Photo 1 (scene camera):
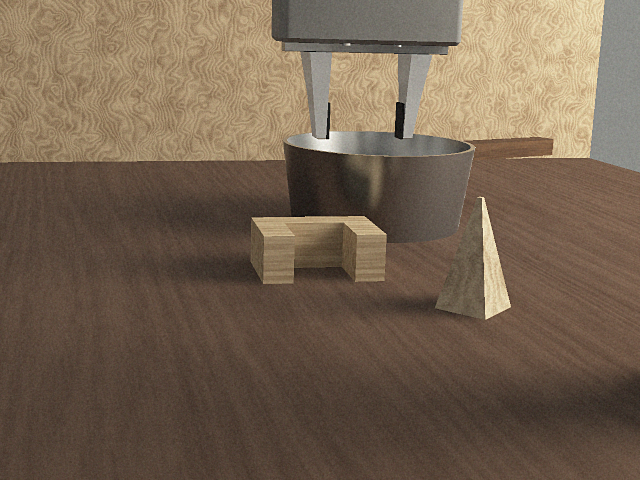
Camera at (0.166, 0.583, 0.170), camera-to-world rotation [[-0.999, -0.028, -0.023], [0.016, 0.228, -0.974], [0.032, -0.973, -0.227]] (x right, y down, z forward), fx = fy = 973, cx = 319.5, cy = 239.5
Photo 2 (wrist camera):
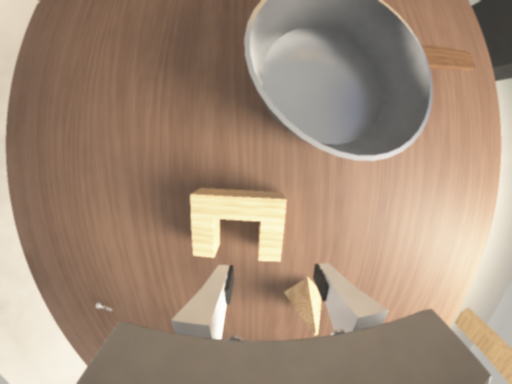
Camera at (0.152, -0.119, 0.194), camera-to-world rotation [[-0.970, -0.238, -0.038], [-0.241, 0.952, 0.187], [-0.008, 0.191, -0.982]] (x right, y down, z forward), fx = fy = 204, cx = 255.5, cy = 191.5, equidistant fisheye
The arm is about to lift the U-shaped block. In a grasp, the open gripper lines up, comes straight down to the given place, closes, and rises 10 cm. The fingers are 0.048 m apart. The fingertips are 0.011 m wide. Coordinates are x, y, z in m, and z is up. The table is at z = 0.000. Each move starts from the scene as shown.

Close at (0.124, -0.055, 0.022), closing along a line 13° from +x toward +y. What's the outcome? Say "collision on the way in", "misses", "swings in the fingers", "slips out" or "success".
success

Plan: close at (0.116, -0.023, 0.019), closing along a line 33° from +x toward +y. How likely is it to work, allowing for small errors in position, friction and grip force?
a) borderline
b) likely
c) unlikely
c

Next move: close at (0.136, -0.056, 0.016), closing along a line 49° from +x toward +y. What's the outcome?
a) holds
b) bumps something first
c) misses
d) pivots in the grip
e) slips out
b

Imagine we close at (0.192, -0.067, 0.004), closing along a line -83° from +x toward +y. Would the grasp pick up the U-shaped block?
No

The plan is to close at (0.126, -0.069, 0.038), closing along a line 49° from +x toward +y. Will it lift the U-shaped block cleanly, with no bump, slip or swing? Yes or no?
No

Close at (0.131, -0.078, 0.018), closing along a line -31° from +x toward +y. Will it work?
No.

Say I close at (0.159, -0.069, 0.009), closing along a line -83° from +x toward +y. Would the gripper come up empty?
No

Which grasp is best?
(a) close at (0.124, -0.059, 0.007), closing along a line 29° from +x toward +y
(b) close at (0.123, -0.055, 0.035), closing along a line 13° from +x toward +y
(a)
